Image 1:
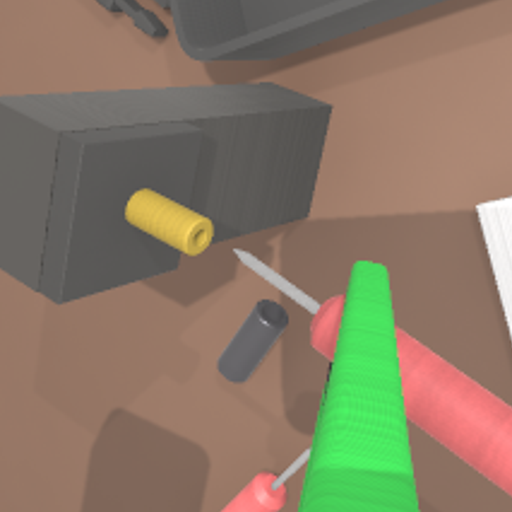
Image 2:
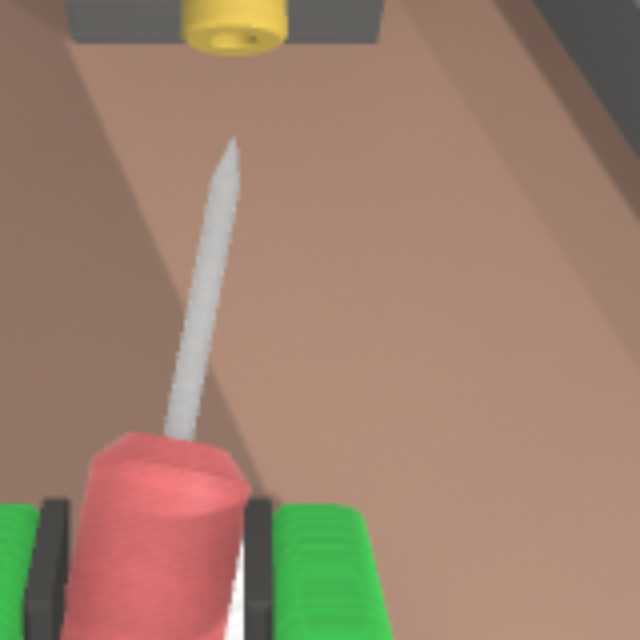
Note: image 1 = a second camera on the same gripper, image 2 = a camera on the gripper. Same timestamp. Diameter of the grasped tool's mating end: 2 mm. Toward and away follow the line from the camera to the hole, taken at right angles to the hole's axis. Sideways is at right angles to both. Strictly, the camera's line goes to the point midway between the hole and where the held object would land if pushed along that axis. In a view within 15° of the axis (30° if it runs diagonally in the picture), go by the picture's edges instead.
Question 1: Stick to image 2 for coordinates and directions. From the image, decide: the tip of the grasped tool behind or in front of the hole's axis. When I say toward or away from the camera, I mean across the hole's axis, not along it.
Behind
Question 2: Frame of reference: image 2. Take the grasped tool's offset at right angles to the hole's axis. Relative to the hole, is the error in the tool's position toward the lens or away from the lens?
Away from the lens
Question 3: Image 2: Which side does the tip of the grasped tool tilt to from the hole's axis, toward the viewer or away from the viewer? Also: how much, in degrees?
3 deg toward
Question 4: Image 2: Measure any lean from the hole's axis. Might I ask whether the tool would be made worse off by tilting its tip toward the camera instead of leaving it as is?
Yes
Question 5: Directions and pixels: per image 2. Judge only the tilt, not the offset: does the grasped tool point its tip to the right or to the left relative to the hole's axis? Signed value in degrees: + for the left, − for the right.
-10
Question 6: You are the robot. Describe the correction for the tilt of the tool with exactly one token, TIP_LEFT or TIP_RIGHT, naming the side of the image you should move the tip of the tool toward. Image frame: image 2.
TIP_LEFT
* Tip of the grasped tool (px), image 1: (233, 249)
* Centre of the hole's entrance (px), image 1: (200, 237)
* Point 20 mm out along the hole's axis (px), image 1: (283, 281)
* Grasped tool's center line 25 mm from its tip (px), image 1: (341, 327)
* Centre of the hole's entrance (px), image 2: (234, 41)
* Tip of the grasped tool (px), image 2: (233, 139)
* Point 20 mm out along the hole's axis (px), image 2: (234, 326)
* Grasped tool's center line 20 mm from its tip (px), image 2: (180, 426)
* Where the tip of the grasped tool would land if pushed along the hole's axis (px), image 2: (233, 50)
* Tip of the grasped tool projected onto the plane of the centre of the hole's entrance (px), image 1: (208, 235)
